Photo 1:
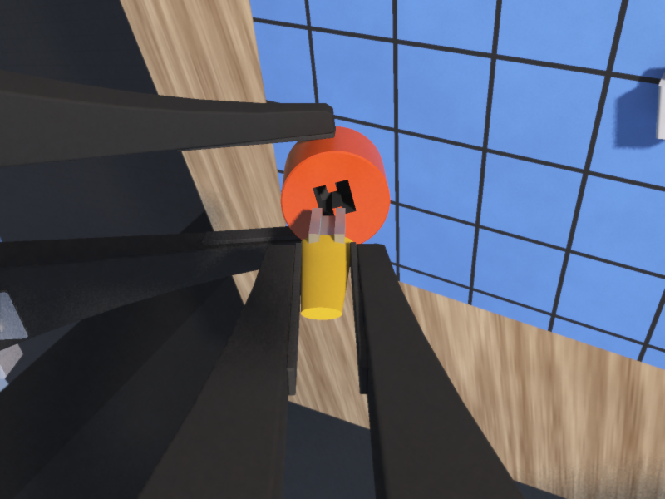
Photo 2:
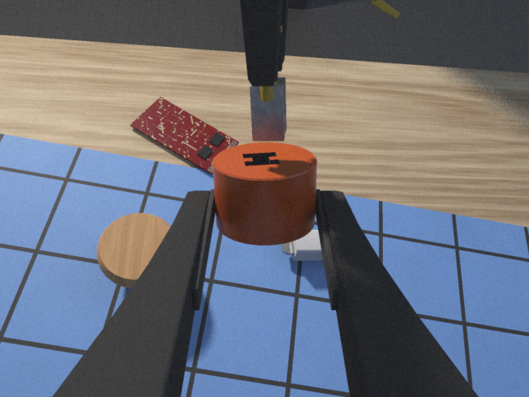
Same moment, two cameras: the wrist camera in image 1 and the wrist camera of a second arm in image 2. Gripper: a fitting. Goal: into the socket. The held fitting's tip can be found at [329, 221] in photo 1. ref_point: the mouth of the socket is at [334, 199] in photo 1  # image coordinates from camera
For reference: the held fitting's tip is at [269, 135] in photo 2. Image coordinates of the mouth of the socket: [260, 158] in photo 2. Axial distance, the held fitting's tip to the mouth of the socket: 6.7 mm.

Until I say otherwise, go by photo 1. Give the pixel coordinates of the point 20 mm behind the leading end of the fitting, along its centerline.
[325, 264]
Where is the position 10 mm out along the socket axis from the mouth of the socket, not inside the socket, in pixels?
[335, 218]
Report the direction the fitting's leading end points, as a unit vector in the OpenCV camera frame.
[0.03, -0.48, 0.87]
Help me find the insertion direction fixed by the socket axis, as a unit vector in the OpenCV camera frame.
[-0.02, -0.50, 0.86]
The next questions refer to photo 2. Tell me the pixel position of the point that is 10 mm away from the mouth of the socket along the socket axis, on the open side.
[260, 121]
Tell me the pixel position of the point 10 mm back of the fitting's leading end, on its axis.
[268, 96]
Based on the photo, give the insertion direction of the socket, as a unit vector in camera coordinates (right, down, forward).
[0.01, 0.90, 0.43]
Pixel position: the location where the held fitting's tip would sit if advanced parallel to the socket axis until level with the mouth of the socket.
[270, 161]
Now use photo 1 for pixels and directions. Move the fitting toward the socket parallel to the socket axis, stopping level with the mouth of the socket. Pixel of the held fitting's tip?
[328, 209]
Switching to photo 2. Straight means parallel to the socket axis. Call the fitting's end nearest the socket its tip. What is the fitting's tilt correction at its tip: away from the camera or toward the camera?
The tip needs 3° toward the camera.
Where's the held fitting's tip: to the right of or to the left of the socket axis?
right
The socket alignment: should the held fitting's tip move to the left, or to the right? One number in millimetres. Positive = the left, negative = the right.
2.4
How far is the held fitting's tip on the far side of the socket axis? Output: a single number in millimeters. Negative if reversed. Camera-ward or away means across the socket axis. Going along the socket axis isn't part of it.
-1.8
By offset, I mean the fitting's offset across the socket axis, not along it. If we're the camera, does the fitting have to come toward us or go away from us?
away from us
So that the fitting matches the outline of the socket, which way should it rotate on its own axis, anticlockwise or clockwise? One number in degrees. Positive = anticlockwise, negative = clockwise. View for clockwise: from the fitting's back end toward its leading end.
14
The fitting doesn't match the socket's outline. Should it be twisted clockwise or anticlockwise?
anticlockwise
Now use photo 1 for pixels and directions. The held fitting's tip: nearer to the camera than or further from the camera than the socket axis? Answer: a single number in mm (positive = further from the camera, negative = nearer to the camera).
2.5
